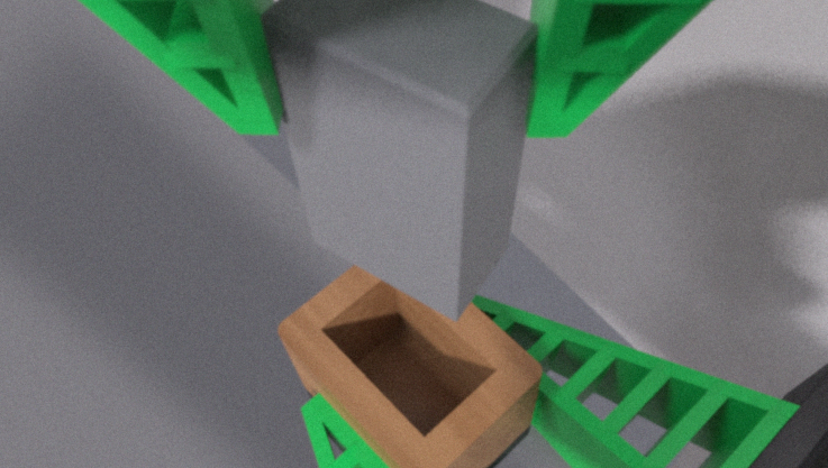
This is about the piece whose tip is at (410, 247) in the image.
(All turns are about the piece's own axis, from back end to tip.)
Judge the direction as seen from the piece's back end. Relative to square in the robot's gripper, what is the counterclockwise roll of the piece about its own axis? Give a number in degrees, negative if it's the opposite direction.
-32

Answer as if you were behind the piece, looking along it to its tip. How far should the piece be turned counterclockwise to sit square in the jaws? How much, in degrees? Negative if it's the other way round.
+32

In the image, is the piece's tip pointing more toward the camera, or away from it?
away
